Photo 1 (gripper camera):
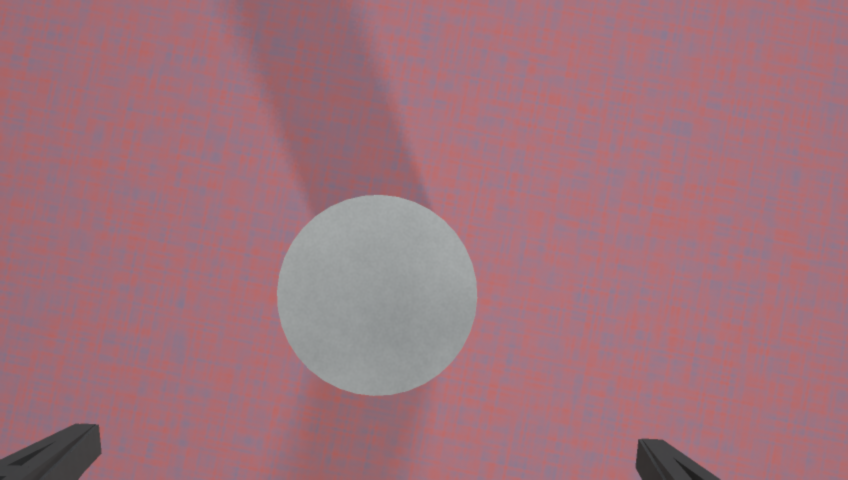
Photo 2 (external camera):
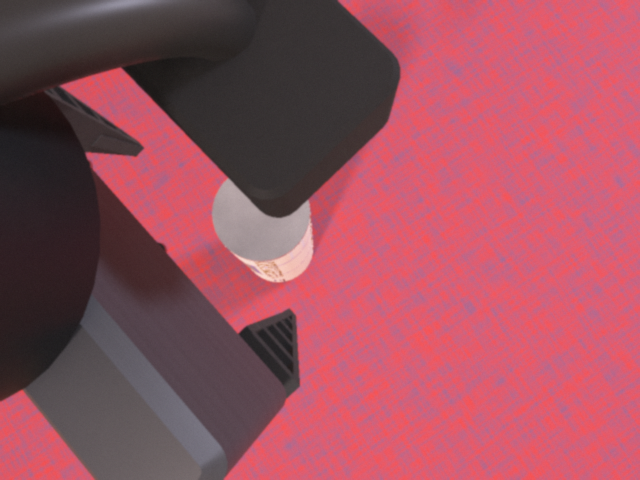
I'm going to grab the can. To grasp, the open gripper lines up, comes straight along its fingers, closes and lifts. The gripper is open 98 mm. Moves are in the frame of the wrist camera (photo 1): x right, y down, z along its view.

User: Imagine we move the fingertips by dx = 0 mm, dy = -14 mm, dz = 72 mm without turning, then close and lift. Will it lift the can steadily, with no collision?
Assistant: Yes

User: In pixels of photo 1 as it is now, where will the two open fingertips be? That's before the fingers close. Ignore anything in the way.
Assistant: (225, 316) and (556, 324)

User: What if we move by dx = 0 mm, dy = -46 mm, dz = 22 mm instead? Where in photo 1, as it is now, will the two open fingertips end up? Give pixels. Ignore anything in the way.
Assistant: (152, 196) and (602, 207)

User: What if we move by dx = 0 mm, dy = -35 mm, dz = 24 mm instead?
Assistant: (156, 245) and (599, 256)

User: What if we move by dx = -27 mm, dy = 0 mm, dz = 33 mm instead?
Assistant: (57, 394) and (473, 405)

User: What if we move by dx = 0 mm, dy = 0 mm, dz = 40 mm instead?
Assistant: (183, 388) and (582, 398)
